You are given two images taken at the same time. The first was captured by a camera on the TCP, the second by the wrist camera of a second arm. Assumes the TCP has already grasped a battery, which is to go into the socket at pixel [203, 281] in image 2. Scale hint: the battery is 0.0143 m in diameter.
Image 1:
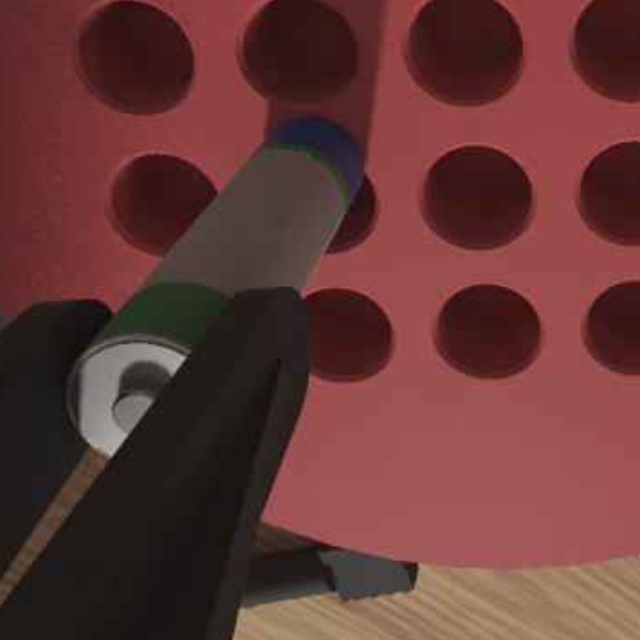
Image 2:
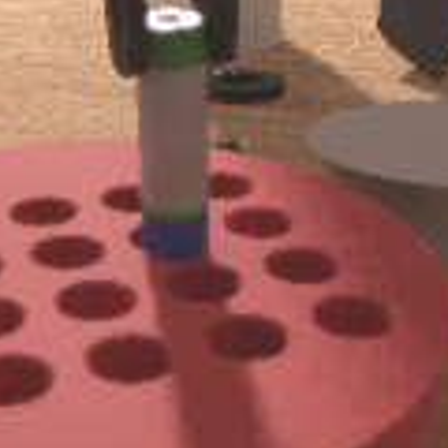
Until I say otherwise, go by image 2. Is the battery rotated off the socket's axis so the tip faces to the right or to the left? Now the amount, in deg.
Right, 1°
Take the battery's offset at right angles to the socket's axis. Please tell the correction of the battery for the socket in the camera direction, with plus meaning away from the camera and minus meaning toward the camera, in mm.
-15.1 mm
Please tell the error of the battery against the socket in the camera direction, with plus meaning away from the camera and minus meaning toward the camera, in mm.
+15.1 mm
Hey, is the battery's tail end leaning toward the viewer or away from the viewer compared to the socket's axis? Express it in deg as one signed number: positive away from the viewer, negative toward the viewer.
-1
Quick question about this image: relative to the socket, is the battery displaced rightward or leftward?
It's displaced leftward.
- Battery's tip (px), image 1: x=313, y=162
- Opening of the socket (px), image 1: x=298, y=52
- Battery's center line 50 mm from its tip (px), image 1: x=146, y=406
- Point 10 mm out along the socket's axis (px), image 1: x=272, y=78
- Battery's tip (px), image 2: x=175, y=246
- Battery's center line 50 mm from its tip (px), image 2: x=169, y=18
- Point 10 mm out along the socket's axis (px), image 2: x=203, y=236
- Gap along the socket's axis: 0.3 mm
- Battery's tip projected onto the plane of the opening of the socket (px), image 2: x=175, y=248
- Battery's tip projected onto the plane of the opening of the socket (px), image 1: x=314, y=161
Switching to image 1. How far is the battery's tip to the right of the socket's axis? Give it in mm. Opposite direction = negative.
0.5
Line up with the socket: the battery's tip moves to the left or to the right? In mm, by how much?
Left, 0.5 mm
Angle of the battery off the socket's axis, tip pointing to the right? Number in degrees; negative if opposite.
-1
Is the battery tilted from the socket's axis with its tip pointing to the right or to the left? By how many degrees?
Left, 1°
